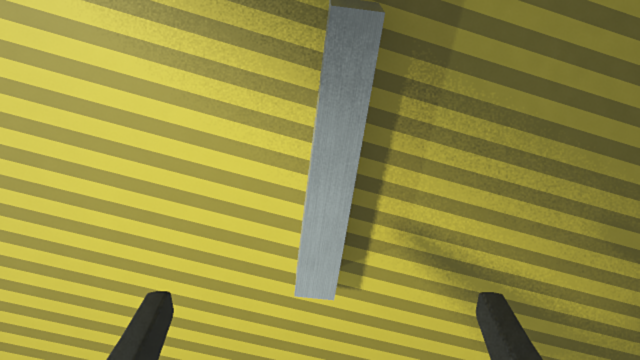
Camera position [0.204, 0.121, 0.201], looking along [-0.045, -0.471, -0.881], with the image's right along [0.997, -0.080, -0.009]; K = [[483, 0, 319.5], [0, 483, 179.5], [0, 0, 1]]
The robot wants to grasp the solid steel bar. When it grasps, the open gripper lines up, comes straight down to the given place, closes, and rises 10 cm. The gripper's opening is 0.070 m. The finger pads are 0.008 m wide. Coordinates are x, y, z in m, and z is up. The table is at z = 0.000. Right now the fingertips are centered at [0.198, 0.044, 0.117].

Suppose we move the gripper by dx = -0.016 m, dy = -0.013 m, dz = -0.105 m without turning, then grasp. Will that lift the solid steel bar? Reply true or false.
true

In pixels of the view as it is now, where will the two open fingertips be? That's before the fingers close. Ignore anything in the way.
[209, 158] and [369, 158]

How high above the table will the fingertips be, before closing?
0.011 m

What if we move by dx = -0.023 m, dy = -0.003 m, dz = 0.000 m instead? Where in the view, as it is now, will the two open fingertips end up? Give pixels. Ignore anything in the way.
[78, 318] and [375, 319]

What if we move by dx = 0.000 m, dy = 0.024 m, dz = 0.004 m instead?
[140, 223] and [491, 224]

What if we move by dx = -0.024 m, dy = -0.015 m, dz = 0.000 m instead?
[89, 353] and [372, 354]

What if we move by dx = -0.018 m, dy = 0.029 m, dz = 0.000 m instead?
[54, 197] and [398, 198]

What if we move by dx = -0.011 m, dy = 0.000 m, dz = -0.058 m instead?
[189, 183] and [396, 183]
